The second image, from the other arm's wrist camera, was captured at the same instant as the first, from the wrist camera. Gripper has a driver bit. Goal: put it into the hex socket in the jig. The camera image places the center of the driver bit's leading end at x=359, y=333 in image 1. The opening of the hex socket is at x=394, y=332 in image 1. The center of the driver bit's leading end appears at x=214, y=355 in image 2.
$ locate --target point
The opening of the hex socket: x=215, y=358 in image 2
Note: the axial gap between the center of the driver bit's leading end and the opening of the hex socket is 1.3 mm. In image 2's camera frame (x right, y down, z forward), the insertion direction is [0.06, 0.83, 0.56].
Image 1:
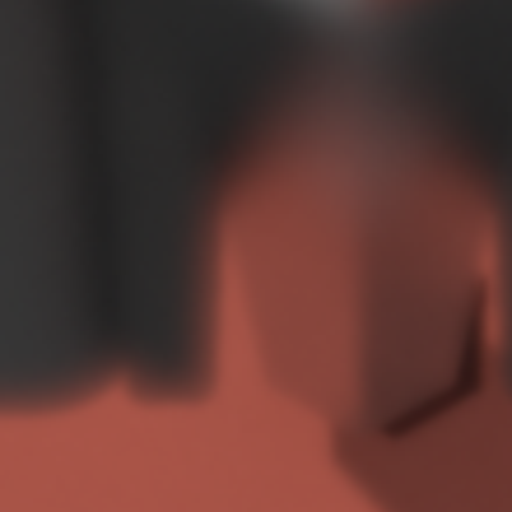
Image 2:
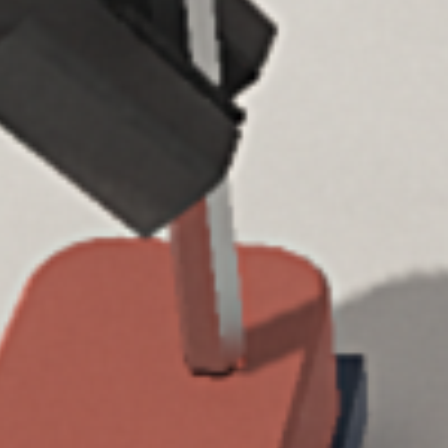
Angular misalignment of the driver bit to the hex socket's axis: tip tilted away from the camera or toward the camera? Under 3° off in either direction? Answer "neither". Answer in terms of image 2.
neither
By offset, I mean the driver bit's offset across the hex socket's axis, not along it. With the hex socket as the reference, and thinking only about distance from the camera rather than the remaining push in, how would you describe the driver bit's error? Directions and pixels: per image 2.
Closer to the camera than the target
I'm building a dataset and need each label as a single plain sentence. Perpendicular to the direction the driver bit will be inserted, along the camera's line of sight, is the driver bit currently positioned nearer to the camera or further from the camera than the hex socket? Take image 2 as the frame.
It is positioned nearer to the camera.
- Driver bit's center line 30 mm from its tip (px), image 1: x=357, y=100
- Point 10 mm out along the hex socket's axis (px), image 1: x=398, y=275
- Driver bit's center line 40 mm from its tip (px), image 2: x=178, y=14
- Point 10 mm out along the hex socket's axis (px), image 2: x=207, y=280
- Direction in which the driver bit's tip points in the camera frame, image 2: [0.06, 0.83, 0.56]
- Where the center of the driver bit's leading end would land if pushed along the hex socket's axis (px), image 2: x=215, y=365
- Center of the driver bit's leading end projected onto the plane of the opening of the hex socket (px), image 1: x=359, y=340
